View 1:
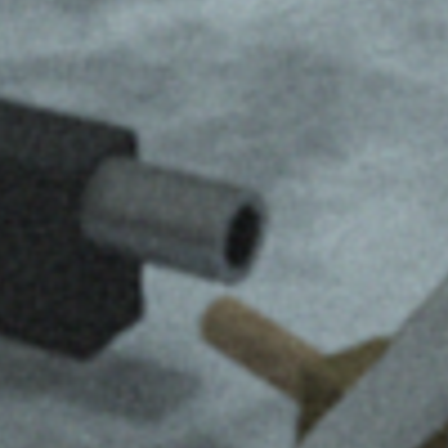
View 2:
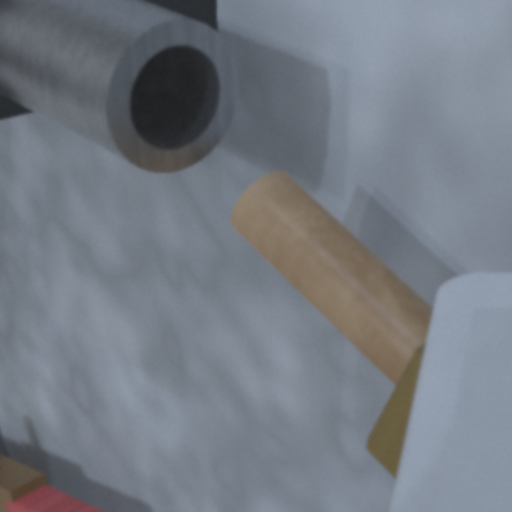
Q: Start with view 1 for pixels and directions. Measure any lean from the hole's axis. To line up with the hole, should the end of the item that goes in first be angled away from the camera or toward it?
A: toward
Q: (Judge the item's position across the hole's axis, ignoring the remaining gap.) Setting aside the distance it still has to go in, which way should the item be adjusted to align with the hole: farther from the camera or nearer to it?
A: Farther
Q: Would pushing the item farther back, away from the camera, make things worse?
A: No
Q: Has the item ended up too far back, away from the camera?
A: No
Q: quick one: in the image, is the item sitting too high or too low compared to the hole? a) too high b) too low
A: b
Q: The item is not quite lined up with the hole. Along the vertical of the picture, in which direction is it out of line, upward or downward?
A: Downward
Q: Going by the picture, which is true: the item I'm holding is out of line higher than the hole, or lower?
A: lower
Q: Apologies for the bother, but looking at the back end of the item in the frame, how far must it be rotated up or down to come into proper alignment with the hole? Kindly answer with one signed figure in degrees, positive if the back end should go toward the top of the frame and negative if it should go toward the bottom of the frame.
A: +12°
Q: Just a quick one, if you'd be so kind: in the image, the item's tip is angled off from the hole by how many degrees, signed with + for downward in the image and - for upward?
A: -12°
